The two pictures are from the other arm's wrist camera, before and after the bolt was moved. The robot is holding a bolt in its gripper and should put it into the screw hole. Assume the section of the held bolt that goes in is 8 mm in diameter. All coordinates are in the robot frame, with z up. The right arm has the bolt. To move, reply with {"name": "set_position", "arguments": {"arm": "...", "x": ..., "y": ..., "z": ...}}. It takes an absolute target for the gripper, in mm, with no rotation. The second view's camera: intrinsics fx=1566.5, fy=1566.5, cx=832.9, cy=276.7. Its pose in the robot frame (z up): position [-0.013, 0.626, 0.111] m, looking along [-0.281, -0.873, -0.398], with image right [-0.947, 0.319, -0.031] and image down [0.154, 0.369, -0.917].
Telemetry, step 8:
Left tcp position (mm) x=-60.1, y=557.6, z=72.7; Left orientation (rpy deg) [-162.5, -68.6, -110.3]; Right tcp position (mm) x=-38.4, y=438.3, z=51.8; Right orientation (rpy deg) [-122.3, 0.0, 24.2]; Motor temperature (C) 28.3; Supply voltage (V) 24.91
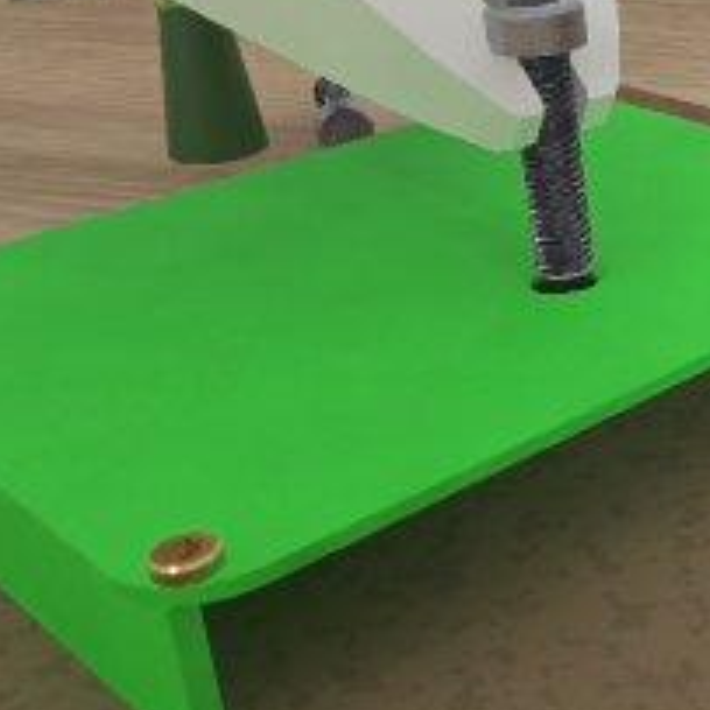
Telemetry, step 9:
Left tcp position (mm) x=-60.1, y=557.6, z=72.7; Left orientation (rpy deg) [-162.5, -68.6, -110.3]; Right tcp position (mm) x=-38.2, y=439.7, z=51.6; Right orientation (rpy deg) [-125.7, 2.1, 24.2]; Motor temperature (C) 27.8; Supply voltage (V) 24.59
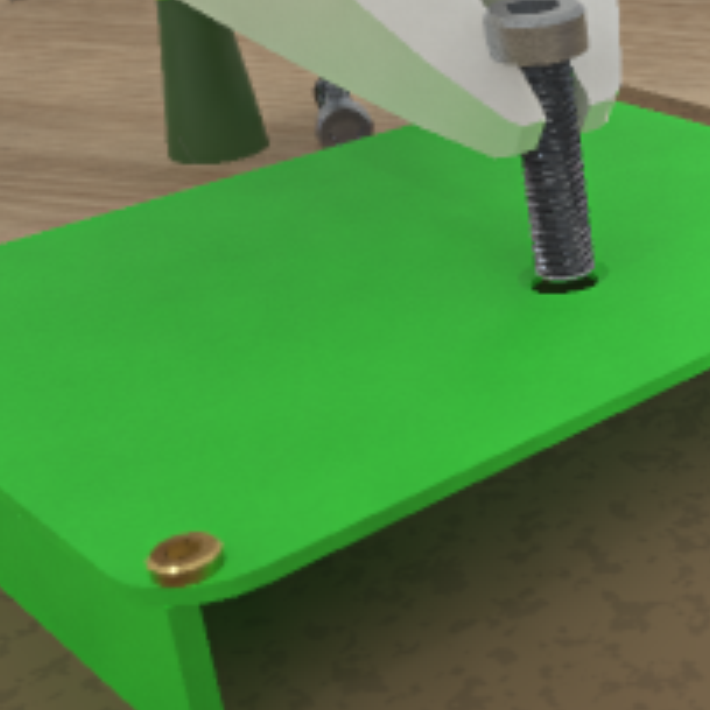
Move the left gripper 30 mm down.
{"name": "set_position", "arguments": {"arm": "left", "x": -60.1, "y": 557.6, "z": 42.7}}

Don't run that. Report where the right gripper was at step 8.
x=-38.4, y=438.3, z=51.8
